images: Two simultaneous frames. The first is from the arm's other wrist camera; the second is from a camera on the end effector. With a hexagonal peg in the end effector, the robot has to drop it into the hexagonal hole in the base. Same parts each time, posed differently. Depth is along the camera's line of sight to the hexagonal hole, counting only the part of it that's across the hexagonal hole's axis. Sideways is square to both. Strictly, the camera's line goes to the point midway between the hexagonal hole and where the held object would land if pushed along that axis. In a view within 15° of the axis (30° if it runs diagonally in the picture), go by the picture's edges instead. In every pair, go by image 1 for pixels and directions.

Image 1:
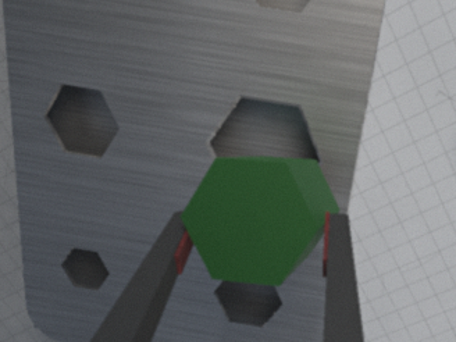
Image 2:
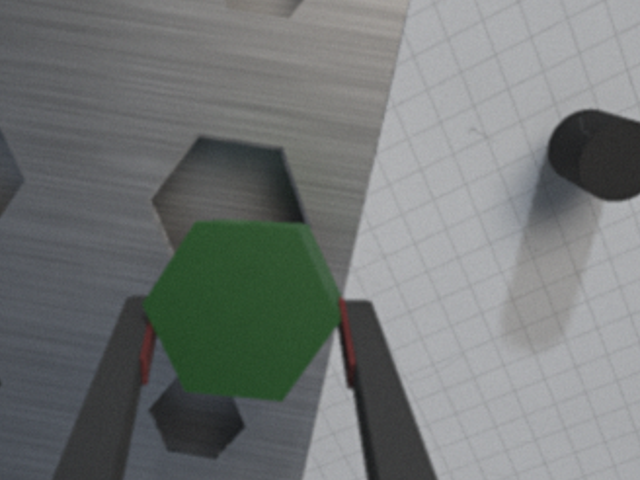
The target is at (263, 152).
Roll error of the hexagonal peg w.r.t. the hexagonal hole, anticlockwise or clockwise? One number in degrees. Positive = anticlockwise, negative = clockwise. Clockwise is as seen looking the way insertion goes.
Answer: 6.1
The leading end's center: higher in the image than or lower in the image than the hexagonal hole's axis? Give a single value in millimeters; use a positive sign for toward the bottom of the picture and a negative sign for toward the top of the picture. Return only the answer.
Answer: 13
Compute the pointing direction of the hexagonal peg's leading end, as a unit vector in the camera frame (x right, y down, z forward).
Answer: [0.16, -0.18, 0.97]
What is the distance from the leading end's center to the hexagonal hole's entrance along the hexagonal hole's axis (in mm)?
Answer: 15

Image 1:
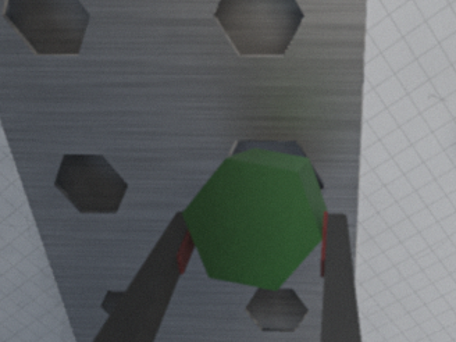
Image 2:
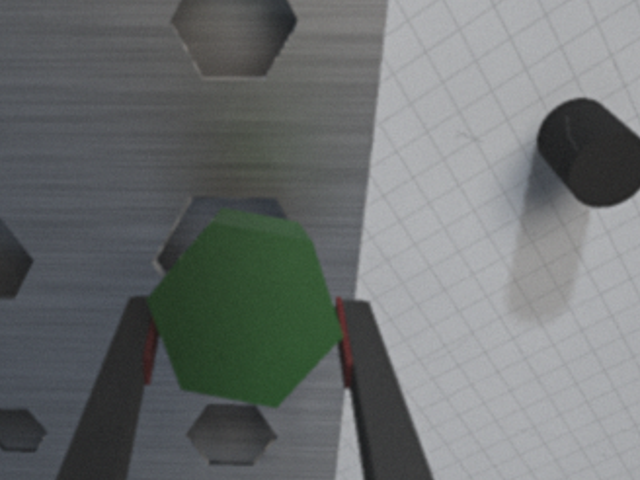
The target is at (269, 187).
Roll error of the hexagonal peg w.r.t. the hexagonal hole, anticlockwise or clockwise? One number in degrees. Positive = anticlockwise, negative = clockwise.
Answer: -9.9
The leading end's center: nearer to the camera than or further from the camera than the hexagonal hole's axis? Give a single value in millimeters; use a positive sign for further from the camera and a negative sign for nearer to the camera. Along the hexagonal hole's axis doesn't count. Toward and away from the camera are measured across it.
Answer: -5
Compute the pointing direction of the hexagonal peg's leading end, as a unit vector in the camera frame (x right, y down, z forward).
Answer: [0.05, -0.24, 0.97]
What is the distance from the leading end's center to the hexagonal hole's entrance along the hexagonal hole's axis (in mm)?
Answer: 17

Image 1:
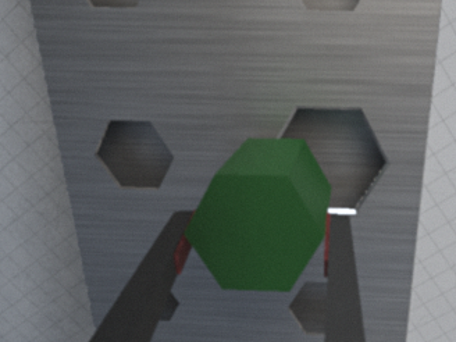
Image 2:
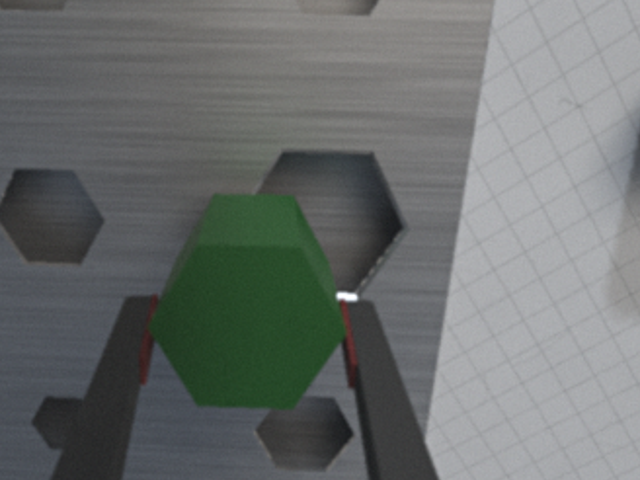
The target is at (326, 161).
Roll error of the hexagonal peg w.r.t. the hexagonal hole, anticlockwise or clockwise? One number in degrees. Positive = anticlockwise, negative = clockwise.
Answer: 0.6
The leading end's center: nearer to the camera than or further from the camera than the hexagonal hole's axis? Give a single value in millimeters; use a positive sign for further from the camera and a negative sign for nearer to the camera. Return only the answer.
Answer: 10
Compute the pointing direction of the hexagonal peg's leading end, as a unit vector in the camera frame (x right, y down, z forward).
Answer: [0.06, -0.39, 0.92]
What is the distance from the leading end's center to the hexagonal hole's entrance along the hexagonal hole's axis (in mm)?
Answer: 8

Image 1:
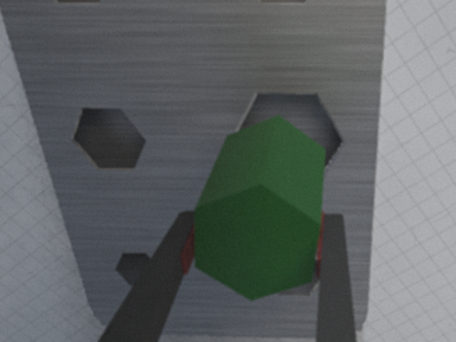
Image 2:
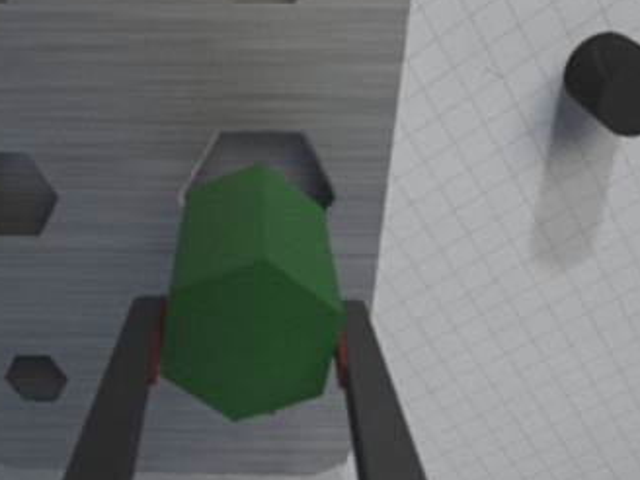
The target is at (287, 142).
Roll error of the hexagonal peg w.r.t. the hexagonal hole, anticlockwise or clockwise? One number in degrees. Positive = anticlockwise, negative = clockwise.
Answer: 22.1
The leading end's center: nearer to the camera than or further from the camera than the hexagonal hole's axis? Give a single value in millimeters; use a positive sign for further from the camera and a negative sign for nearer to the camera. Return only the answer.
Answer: -1
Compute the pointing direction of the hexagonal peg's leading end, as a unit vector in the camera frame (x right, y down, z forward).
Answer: [0.04, -0.56, 0.82]
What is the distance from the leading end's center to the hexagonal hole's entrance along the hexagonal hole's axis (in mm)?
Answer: 24

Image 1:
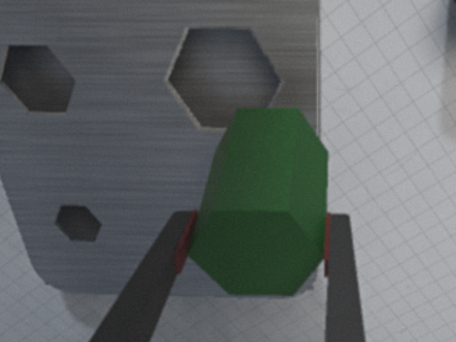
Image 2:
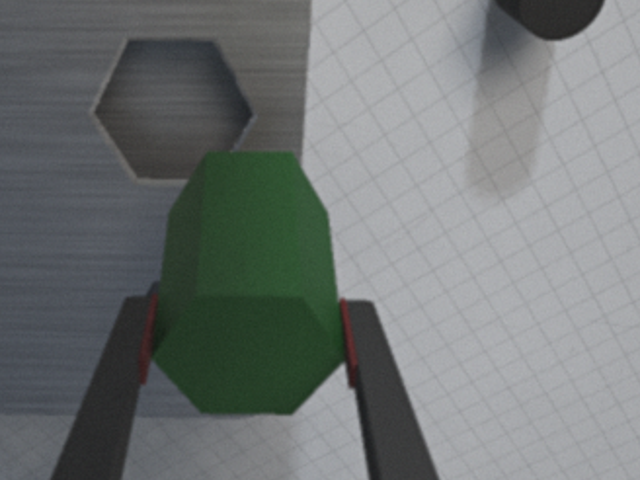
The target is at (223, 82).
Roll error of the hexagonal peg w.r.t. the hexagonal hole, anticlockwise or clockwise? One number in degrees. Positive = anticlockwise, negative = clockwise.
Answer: 0.0
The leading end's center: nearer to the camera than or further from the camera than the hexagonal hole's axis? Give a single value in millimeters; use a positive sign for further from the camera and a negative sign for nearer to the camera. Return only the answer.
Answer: 3
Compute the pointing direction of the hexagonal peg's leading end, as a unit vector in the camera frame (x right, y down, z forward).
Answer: [0.03, -0.72, 0.69]
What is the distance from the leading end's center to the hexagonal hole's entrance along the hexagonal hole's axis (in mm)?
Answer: 27
